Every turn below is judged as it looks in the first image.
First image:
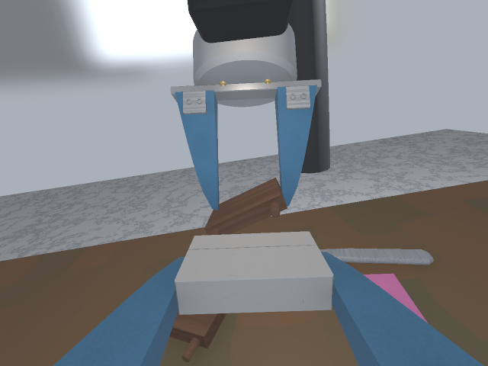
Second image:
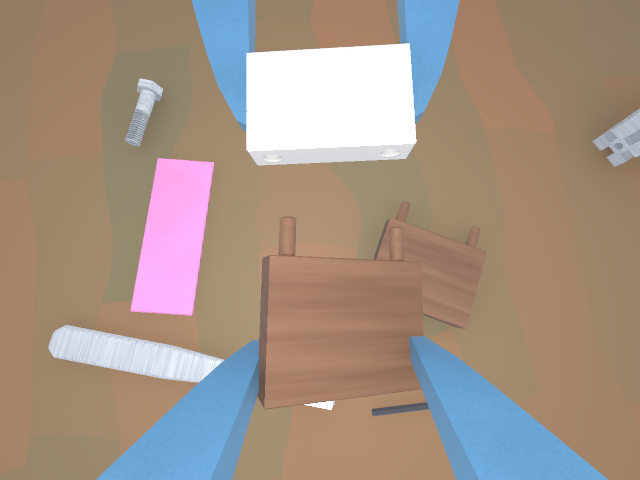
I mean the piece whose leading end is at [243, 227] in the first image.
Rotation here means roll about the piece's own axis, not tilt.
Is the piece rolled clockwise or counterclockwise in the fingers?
Counterclockwise
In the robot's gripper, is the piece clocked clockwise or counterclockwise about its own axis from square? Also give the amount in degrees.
Counterclockwise, 24°
